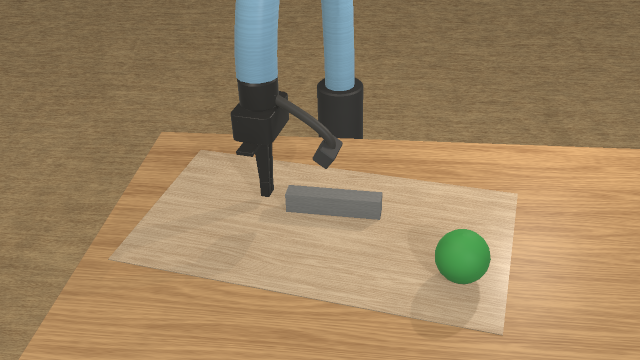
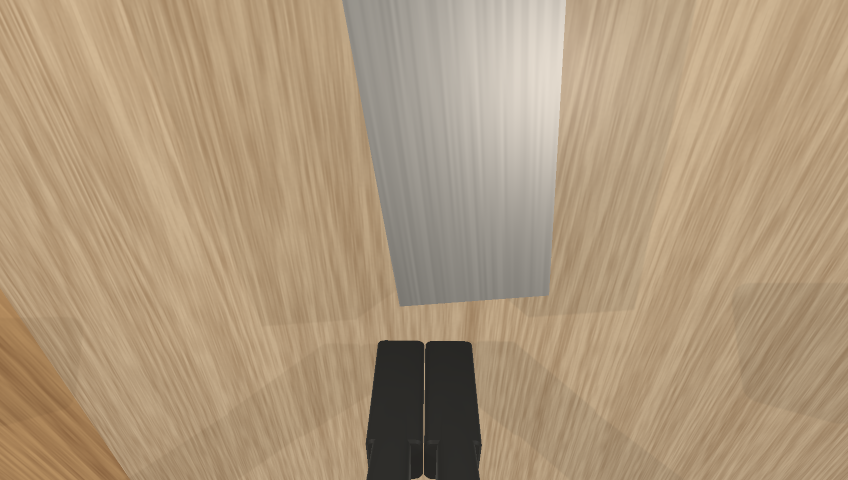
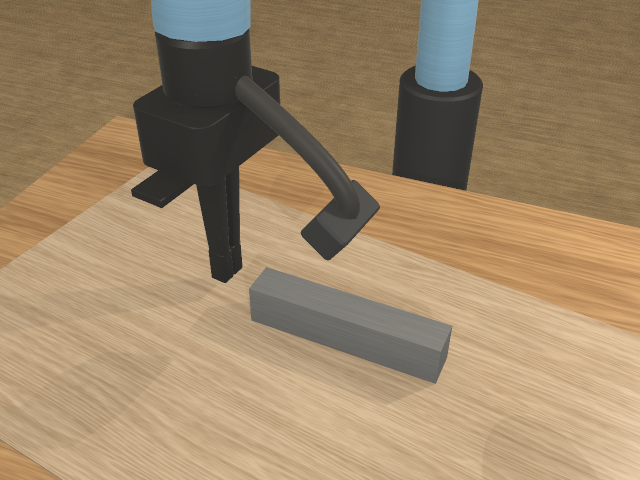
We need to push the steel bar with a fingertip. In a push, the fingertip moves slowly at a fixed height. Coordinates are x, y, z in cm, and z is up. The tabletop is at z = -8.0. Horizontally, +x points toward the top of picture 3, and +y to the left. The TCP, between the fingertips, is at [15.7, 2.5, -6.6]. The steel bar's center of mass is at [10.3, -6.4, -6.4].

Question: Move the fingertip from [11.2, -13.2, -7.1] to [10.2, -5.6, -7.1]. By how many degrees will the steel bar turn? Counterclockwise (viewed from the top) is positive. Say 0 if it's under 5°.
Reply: -12
